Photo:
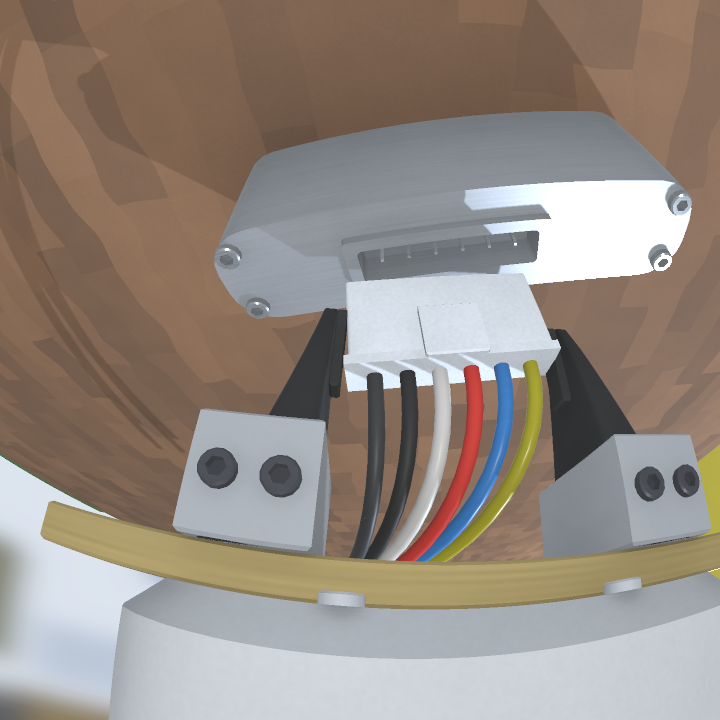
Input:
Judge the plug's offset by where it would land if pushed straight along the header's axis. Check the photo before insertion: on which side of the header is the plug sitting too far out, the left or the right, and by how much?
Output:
The left, 4 mm
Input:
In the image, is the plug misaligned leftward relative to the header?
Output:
Yes
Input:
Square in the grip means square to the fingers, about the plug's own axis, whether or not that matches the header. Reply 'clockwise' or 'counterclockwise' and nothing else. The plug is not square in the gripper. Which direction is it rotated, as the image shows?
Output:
counterclockwise
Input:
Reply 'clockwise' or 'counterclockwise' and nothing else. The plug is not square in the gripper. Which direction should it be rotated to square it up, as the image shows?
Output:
clockwise
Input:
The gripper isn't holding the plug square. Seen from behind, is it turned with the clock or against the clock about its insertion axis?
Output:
It's turned against the clock.
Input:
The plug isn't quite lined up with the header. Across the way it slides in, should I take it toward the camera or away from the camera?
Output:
toward
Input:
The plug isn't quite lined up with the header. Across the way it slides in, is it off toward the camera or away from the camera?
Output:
away
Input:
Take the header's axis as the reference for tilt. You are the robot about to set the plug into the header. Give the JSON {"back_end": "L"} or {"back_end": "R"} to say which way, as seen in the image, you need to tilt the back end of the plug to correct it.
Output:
{"back_end": "L"}
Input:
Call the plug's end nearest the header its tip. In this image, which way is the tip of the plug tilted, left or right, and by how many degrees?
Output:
Left, 4 degrees
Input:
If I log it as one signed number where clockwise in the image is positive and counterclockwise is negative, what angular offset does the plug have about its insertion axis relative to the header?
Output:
9°
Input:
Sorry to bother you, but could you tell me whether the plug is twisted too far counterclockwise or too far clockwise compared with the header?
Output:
Clockwise
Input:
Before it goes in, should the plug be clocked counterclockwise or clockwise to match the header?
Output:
counterclockwise
